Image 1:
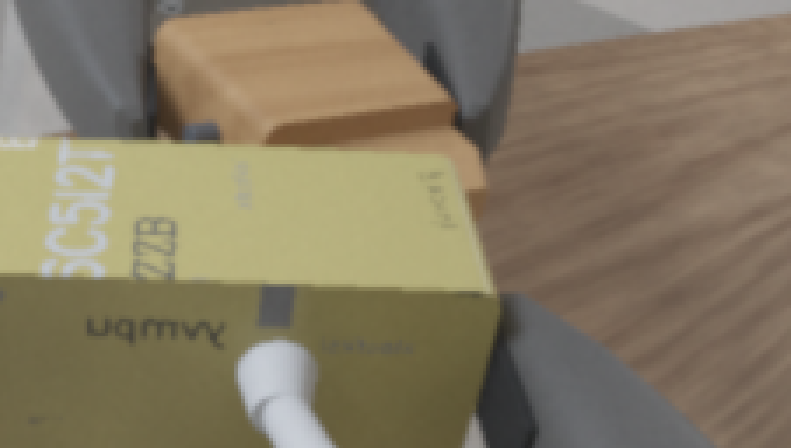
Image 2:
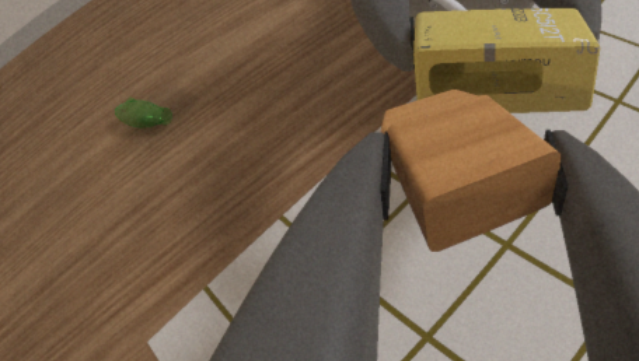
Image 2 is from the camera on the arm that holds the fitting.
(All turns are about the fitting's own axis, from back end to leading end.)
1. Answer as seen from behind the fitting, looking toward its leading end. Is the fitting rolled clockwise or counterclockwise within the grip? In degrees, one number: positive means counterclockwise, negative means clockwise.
5
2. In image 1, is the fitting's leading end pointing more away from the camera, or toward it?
Toward
